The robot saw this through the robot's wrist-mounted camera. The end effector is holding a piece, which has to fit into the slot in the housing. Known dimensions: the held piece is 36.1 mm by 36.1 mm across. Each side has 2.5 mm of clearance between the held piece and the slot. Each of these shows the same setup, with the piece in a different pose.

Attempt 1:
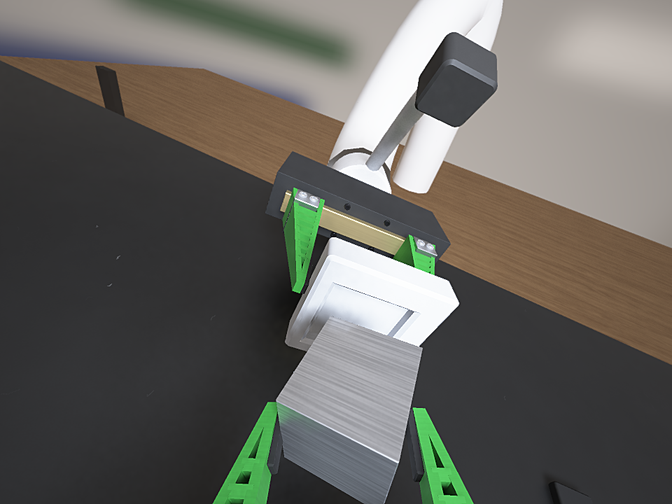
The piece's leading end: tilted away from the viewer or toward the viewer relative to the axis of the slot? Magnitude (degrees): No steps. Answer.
5° away
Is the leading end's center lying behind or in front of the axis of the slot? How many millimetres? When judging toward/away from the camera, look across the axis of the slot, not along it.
6.2 mm in front
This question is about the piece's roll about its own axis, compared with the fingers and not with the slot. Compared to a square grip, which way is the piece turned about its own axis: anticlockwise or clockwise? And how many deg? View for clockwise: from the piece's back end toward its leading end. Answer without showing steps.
3° clockwise
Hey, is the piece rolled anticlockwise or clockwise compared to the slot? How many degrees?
22° anticlockwise

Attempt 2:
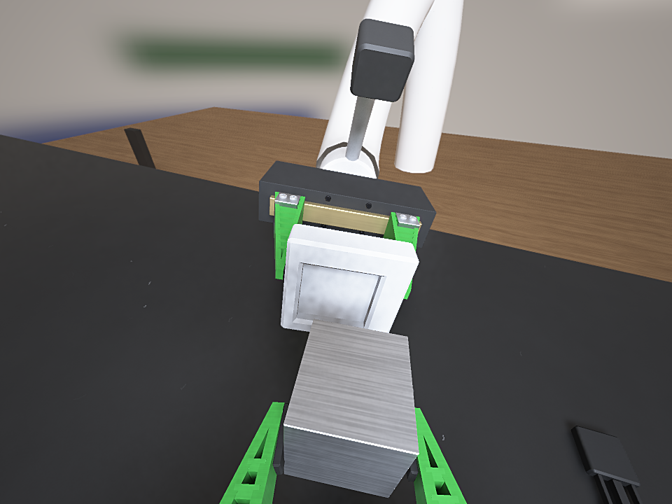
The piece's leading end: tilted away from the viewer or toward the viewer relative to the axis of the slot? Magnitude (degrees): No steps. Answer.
1° away
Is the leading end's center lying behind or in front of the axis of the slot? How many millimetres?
6.5 mm in front
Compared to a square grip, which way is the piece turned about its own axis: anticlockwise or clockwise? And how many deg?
7° clockwise
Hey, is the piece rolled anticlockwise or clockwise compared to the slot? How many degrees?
4° anticlockwise

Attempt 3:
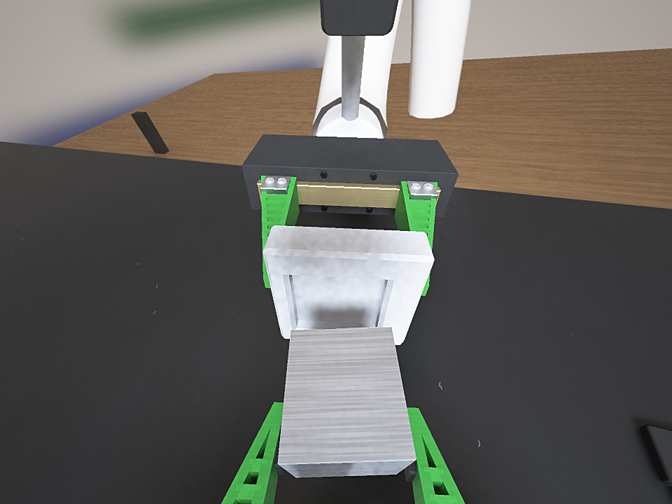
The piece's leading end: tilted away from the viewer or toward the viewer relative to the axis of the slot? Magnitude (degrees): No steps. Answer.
3° toward
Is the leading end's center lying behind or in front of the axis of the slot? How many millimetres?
0.2 mm in front
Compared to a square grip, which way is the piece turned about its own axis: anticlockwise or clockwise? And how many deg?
0°
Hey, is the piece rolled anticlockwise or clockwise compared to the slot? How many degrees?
2° anticlockwise

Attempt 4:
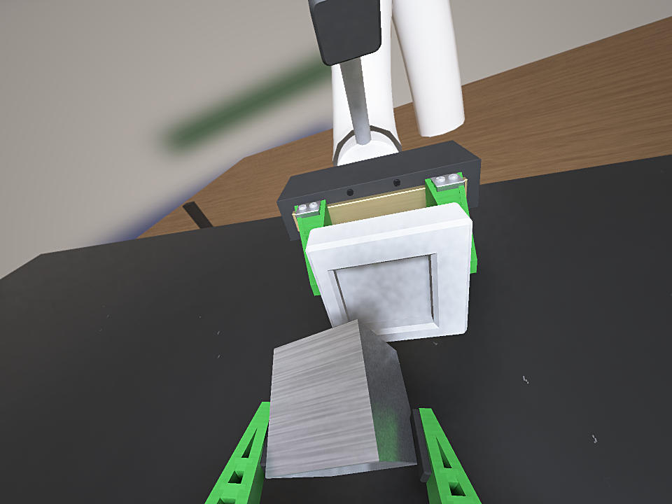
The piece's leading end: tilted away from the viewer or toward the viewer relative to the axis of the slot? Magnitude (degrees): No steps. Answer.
15° toward
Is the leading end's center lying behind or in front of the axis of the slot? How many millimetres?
3.9 mm behind
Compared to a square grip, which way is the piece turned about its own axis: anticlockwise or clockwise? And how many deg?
30° anticlockwise
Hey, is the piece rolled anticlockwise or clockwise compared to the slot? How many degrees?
18° anticlockwise

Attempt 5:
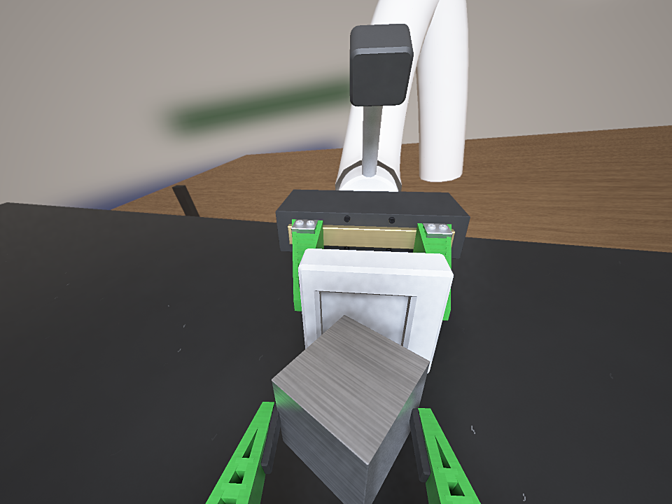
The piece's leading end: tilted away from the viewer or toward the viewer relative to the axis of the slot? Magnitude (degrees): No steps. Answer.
3° away
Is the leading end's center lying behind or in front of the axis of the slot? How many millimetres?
1.5 mm in front
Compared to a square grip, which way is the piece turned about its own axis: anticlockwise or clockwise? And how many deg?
0°
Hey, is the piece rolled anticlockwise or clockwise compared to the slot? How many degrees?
0°

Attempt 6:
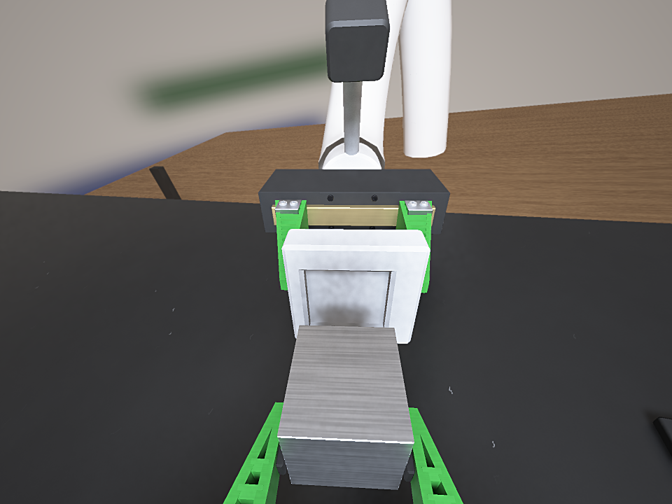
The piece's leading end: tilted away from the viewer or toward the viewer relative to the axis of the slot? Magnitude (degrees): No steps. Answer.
0°
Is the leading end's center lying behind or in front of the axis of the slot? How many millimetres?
0.0 mm
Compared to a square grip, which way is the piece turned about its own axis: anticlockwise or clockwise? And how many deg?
0°
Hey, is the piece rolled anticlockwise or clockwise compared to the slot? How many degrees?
0°

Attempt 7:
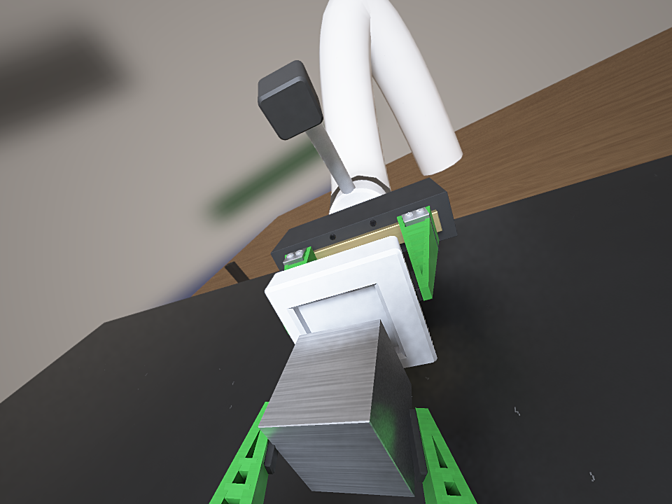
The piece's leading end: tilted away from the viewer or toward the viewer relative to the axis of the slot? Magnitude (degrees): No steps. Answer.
3° toward
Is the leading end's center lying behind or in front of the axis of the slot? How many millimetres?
2.0 mm in front
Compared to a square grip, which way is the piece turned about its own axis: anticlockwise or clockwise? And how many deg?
25° anticlockwise
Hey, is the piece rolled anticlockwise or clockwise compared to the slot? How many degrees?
2° anticlockwise

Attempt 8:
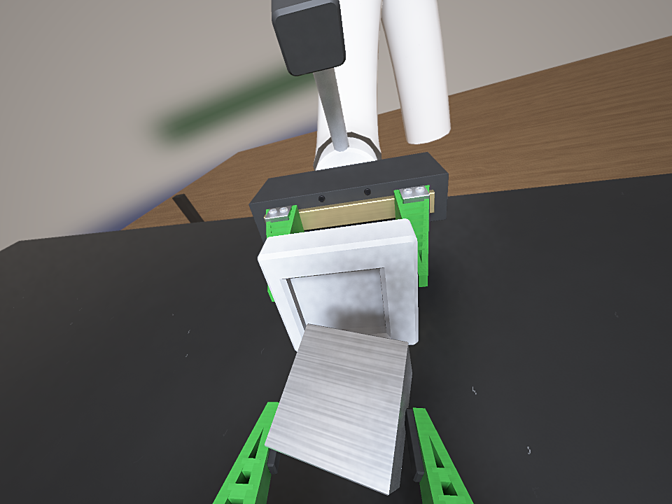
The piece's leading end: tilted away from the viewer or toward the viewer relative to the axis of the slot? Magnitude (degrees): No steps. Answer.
21° toward
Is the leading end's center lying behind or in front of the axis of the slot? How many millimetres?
1.5 mm in front
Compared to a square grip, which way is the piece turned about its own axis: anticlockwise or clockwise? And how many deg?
13° anticlockwise
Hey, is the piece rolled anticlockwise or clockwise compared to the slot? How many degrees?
2° anticlockwise
